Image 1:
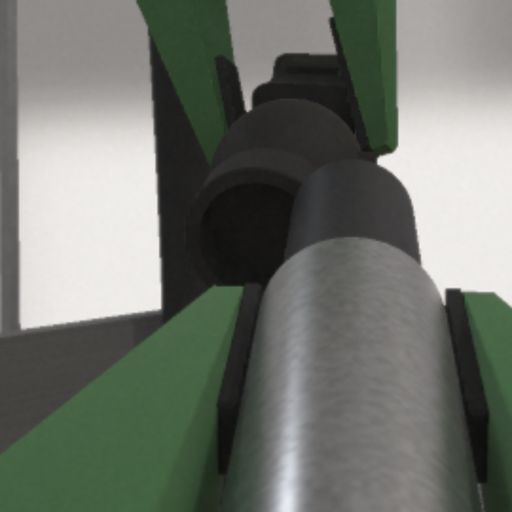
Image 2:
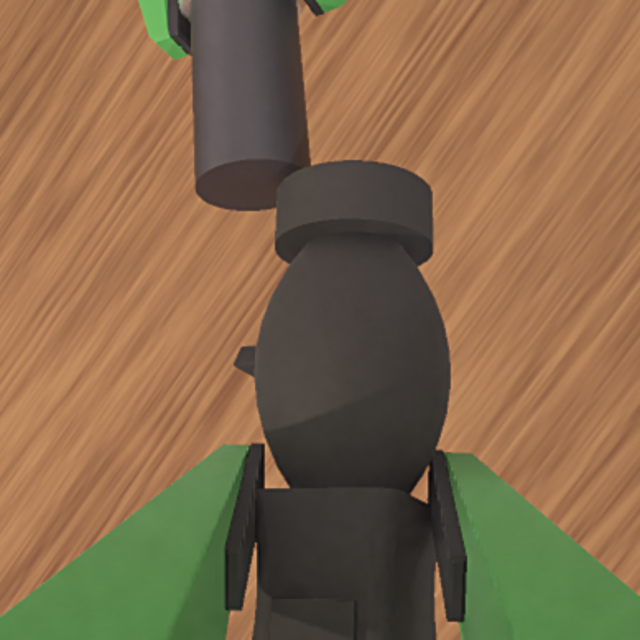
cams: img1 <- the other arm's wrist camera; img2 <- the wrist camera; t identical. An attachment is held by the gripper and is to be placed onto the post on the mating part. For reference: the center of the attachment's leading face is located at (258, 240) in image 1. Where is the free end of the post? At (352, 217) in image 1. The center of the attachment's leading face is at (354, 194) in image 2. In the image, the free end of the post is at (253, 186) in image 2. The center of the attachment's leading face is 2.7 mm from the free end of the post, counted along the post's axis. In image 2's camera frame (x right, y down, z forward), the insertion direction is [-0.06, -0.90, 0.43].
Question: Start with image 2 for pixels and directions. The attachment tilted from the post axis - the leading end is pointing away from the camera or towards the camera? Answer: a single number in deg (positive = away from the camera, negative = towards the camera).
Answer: 0

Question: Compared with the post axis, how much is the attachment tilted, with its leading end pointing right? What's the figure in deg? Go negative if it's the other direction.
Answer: 6

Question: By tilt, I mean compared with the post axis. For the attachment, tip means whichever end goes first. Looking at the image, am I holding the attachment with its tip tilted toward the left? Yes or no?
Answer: No

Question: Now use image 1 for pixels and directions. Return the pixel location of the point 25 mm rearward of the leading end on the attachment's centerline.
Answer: (287, 179)

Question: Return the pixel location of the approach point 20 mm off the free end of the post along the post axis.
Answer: (353, 171)

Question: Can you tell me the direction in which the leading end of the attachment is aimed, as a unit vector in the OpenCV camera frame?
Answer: [-0.17, 0.21, -0.96]

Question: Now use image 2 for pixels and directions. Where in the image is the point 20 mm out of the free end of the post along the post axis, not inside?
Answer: (261, 319)

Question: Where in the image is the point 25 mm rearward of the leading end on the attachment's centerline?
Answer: (351, 367)

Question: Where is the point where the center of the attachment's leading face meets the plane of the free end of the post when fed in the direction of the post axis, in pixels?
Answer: (352, 177)

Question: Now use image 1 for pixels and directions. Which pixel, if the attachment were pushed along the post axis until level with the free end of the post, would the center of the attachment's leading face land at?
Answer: (256, 248)

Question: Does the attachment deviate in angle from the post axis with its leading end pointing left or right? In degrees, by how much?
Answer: 6° left

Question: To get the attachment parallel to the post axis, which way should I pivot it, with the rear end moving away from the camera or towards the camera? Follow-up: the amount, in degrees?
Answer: 3° away

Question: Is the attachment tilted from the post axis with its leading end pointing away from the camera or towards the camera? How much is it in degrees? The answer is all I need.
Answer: 3° away
